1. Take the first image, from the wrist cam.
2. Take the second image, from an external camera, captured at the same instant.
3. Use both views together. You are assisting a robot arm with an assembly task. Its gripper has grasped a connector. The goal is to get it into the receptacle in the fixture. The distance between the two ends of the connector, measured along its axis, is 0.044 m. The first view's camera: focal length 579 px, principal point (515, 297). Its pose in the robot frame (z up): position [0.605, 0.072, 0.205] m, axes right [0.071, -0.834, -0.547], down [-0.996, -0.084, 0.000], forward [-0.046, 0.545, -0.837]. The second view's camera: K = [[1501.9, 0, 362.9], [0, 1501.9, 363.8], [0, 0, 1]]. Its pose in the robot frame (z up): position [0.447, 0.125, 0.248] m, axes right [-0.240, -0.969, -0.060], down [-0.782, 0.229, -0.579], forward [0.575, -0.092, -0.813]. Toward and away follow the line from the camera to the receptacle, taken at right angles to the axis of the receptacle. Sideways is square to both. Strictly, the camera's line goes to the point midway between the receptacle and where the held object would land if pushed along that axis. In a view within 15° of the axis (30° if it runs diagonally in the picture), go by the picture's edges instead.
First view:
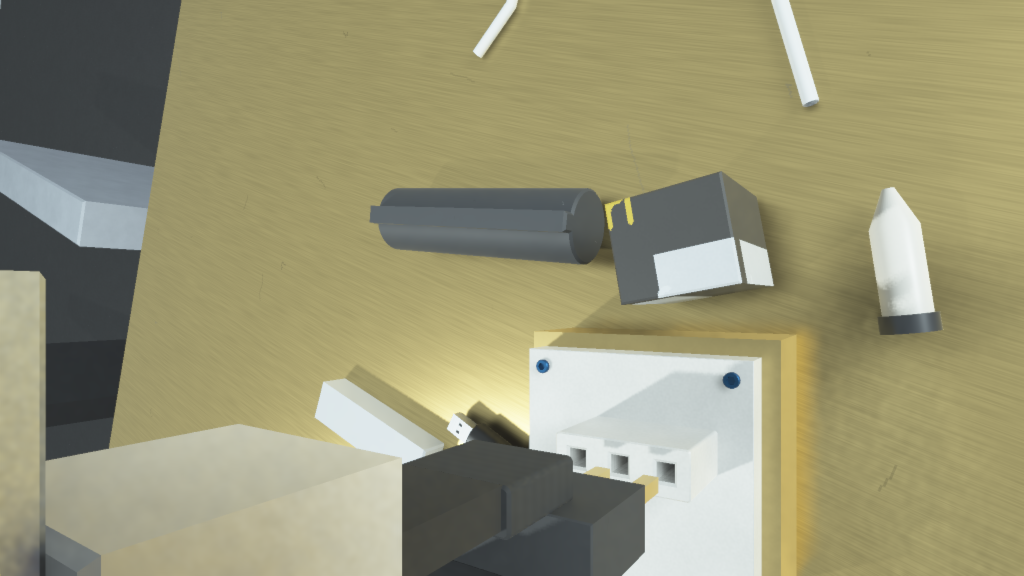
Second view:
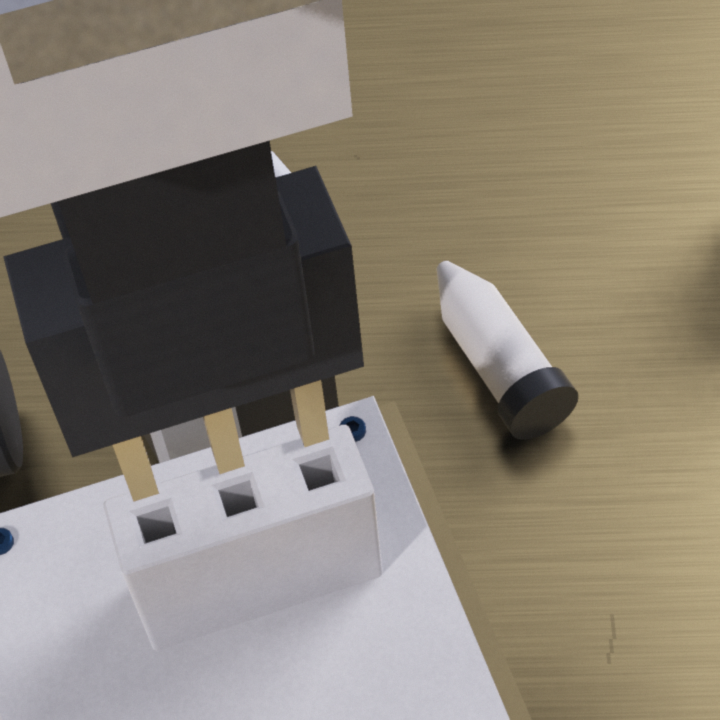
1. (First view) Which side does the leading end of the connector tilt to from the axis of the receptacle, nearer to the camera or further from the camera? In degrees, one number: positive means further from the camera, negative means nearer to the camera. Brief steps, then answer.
If it were straight, the connector would be seen about 29° from end-on
It's seen about 29° from end-on
Its back end leans 29 - 29 = 0°
Answer: 0

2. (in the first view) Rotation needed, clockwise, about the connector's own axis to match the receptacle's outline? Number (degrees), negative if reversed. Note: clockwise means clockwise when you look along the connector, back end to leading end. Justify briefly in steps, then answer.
Across its leading end, its midline runs from (602, 482) to (602, 467)
Matched to the receptacle, that would run from (602, 482) to (602, 467)
So it's rolled about 0°
Answer: 0

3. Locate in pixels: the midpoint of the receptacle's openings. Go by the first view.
(618, 465)

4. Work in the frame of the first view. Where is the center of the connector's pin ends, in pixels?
(602, 474)

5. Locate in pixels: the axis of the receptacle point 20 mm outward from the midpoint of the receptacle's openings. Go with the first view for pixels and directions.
(583, 486)

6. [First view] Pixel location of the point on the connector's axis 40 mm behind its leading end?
(511, 530)

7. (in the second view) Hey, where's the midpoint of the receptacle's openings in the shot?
(237, 496)

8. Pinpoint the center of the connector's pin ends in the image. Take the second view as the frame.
(228, 459)

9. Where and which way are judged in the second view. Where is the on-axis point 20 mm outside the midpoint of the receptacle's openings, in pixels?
(218, 417)

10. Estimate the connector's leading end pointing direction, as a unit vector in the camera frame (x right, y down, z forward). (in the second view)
[0.06, 0.58, 0.81]

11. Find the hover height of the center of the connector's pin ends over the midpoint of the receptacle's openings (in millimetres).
9.6 mm

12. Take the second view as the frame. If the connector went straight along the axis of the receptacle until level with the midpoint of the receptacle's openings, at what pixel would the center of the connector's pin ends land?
(237, 495)

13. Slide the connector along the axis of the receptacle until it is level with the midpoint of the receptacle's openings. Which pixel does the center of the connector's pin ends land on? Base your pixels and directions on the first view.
(618, 465)
